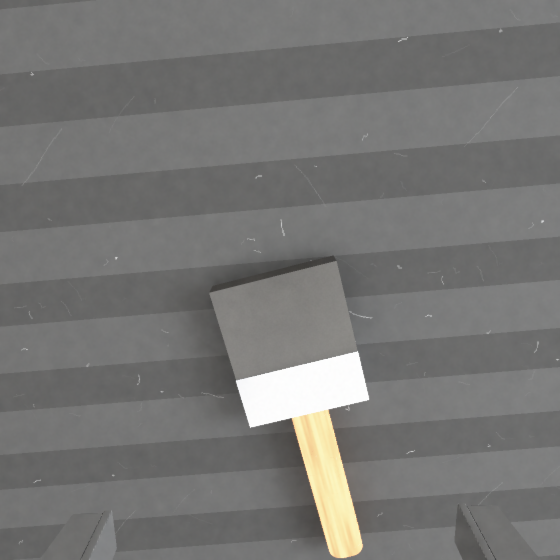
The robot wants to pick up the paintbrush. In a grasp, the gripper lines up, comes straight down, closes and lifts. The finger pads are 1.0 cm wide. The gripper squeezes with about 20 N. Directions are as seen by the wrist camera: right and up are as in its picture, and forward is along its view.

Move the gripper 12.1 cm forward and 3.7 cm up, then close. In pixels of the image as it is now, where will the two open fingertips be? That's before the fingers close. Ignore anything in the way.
(203, 317) and (362, 314)

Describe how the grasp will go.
It's held firmly, and lifts cleanly.
